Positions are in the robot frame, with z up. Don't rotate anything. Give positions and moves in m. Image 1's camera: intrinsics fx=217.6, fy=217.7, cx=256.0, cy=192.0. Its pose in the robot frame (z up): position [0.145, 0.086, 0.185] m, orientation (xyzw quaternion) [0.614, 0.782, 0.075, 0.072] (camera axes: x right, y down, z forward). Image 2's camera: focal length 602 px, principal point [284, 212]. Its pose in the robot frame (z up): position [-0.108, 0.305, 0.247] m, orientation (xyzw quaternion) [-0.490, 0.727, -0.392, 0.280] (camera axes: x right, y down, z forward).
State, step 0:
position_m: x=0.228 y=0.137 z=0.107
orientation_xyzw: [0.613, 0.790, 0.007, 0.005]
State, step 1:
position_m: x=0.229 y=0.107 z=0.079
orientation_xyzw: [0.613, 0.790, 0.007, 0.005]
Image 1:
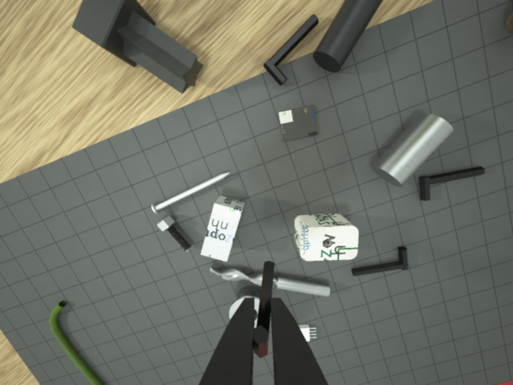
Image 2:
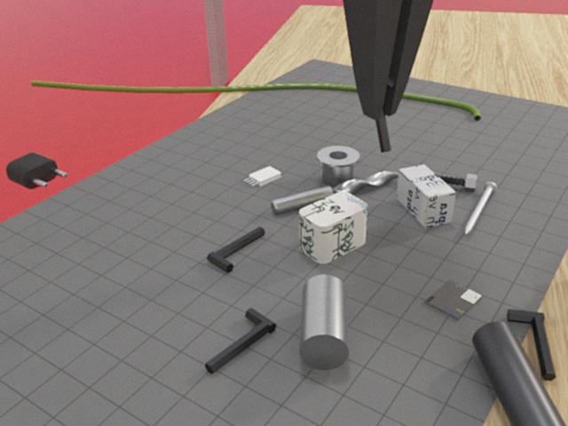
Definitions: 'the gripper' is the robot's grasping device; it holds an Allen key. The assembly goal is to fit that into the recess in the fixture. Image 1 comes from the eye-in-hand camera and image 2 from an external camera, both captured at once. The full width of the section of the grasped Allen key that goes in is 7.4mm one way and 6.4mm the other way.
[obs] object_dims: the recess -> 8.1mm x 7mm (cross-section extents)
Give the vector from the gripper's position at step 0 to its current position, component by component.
x=0.001 y=-0.030 z=-0.028
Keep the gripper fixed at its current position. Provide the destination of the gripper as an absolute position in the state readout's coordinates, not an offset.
x=0.229 y=0.107 z=0.079
